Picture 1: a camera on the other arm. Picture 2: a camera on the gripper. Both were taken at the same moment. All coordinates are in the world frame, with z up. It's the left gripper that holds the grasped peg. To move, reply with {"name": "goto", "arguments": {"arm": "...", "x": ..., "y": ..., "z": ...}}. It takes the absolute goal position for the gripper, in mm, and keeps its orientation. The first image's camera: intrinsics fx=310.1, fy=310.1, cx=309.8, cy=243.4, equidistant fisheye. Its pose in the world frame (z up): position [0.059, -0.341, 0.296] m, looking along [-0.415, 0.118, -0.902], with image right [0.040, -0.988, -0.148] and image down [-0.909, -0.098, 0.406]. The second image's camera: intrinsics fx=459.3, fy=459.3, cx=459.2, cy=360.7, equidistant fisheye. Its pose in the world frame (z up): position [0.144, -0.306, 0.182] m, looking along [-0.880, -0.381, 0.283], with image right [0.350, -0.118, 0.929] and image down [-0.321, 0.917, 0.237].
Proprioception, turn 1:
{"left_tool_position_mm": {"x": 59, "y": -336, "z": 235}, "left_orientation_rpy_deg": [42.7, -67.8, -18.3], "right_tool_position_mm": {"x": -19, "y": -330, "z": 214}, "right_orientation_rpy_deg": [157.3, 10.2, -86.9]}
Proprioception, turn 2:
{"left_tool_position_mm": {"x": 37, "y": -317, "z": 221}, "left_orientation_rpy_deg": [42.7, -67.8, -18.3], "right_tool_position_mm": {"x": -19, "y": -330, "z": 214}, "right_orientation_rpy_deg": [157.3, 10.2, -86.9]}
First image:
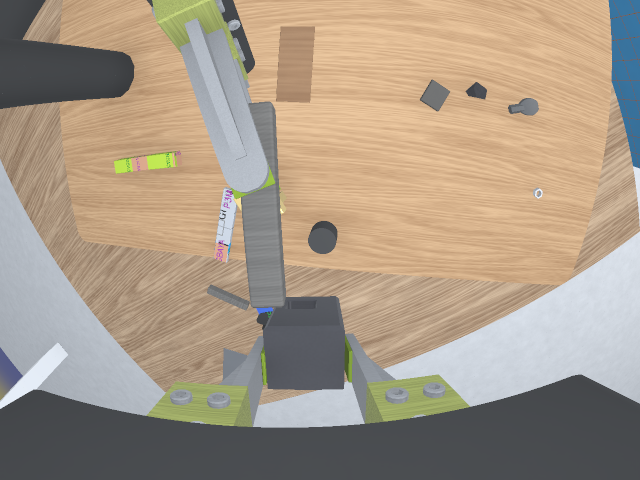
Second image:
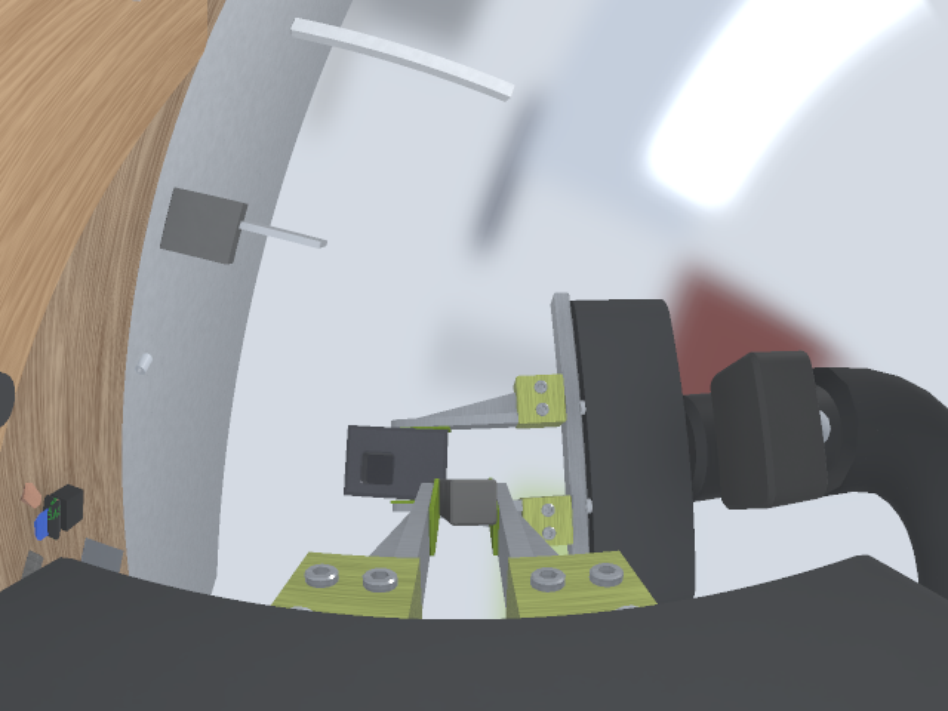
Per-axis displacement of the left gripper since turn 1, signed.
{"x": -22, "y": 19, "z": -14}
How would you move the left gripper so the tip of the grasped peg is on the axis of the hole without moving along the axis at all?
{"name": "goto", "arguments": {"arm": "left", "x": 30, "y": -322, "z": 199}}
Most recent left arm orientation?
[42.7, -67.8, -18.3]
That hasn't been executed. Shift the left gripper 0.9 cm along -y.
{"name": "goto", "arguments": {"arm": "left", "x": 37, "y": -326, "z": 221}}
